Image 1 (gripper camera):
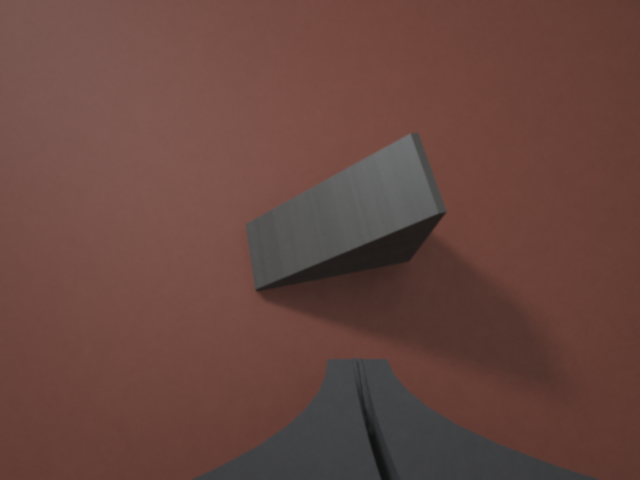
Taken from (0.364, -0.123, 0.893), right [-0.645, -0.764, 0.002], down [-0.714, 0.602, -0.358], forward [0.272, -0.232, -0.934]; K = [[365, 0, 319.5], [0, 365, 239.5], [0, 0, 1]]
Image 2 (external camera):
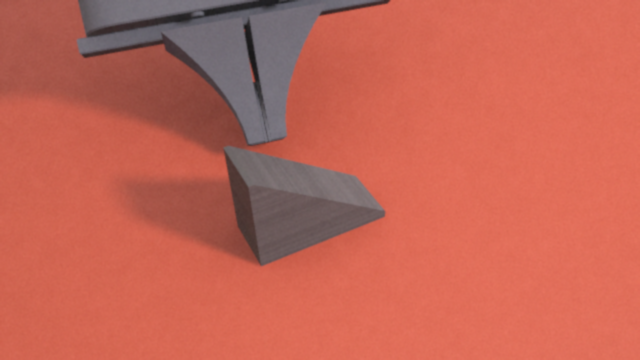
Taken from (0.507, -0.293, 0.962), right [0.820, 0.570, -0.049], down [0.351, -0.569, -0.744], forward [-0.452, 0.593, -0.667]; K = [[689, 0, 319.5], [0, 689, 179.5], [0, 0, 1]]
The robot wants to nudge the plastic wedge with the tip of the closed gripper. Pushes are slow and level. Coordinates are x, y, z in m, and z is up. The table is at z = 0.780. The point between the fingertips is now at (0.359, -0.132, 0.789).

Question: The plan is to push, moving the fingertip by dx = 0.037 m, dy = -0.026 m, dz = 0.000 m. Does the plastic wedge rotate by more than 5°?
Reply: Yes

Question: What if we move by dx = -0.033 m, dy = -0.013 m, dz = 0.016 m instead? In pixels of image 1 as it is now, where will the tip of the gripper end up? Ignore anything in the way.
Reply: (515, 458)

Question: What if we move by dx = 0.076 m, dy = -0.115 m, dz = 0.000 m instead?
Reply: (440, 18)

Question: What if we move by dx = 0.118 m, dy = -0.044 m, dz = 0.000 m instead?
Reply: (234, 45)

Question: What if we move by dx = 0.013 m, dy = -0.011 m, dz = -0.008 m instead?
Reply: (350, 313)
